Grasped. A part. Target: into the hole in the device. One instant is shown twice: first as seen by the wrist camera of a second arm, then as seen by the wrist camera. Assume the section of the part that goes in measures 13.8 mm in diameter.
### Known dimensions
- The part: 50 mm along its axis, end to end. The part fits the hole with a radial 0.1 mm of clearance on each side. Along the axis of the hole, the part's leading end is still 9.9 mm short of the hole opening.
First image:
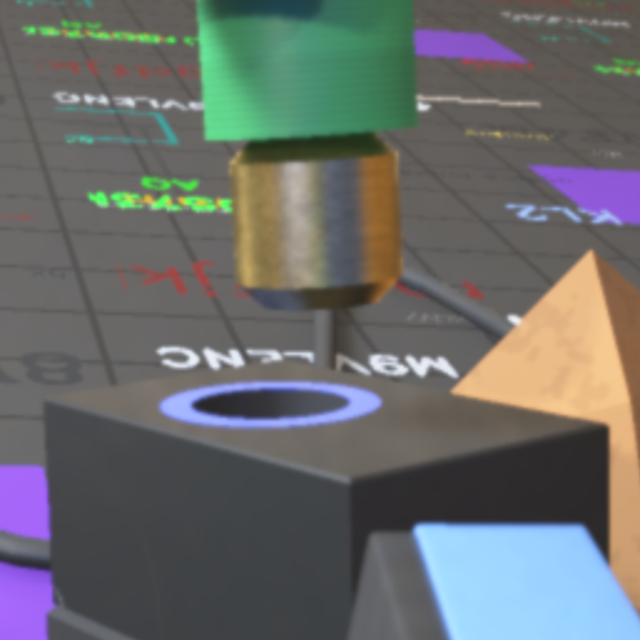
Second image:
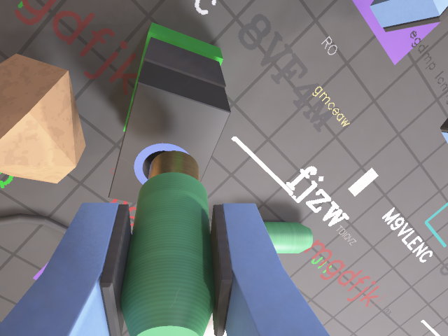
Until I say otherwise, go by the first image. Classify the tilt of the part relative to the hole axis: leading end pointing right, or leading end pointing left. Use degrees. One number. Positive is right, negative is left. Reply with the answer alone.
2

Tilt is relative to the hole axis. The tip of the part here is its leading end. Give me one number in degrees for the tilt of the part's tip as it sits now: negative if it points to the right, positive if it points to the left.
-2°

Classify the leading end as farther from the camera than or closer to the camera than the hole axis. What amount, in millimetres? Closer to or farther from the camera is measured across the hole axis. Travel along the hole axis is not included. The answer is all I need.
7 mm closer

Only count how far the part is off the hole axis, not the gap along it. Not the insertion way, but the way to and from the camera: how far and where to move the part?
7 mm farther from the camera
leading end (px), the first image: (320, 302)
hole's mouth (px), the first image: (270, 403)
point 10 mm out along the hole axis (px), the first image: (267, 290)
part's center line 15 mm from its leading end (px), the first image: (311, 120)
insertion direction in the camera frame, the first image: [0.04, 0.99, 0.16]
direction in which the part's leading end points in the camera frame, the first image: [0.07, 0.99, 0.13]
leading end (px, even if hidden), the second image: (174, 166)
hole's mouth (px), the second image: (164, 169)
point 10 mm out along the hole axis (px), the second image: (163, 188)
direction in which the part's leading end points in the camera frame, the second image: [-0.09, -0.60, 0.79]
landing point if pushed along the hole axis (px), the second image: (175, 148)
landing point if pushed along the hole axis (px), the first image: (323, 419)
